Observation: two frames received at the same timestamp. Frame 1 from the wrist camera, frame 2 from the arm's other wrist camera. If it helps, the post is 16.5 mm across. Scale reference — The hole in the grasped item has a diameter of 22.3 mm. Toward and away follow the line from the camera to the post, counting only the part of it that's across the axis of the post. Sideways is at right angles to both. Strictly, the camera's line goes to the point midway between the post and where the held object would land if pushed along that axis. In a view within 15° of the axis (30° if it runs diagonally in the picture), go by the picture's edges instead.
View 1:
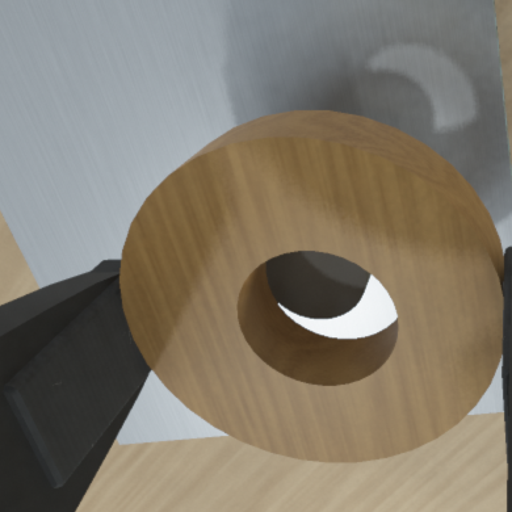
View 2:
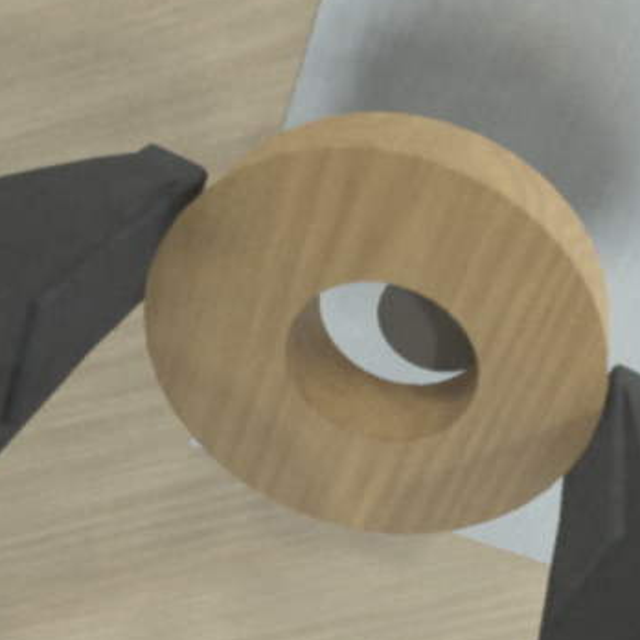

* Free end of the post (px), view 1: (314, 275)
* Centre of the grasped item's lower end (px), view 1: (338, 278)
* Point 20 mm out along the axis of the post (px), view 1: (277, 343)
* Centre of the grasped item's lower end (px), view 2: (407, 312)
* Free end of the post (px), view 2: (440, 320)
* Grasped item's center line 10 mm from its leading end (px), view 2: (389, 352)
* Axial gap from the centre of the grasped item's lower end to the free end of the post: 1.5 mm
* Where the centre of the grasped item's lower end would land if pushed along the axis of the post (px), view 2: (409, 307)
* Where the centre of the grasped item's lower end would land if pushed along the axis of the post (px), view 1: (340, 274)
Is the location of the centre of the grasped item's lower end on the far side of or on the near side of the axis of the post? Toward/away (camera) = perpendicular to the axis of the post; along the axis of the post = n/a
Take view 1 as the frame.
Near side
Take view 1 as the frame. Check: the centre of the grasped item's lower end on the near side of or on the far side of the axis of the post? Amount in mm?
2.3 mm to the near side
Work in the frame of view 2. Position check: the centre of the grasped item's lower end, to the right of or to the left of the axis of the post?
Left
